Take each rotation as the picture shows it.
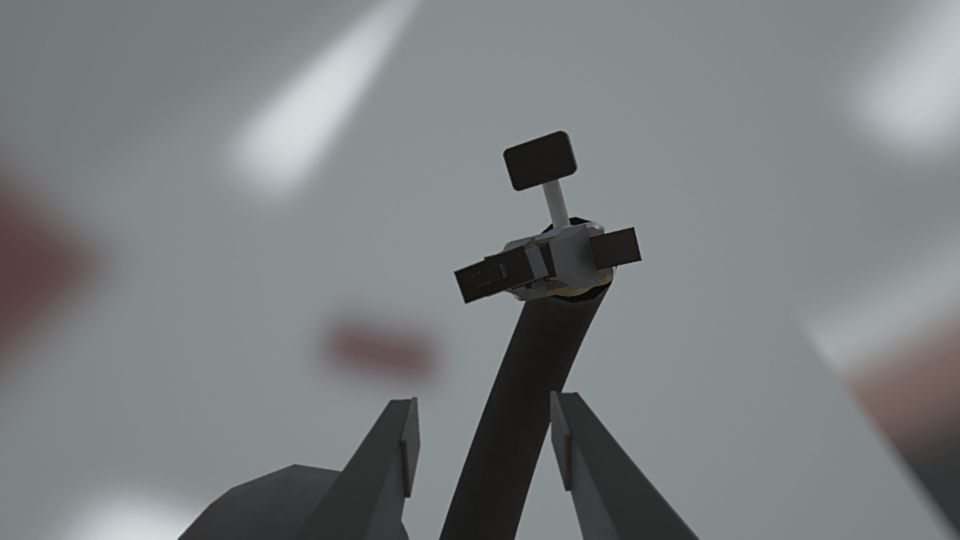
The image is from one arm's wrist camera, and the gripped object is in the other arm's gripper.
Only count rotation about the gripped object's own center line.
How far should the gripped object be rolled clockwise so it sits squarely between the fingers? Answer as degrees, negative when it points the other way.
8
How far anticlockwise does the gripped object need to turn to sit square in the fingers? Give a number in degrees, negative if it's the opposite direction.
-8
